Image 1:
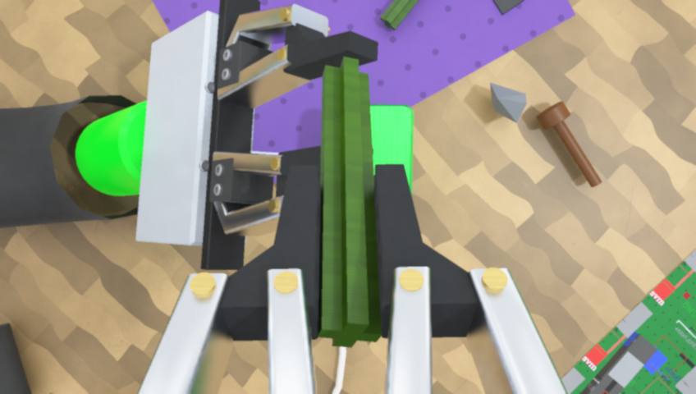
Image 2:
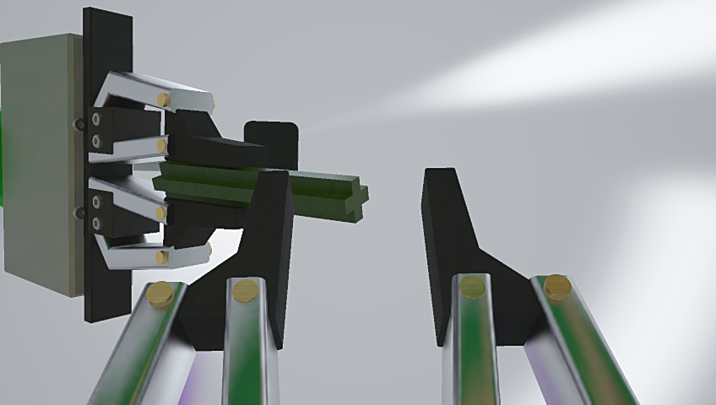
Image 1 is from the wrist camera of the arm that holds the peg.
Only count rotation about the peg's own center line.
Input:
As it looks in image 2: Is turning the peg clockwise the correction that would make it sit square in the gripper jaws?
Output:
Yes
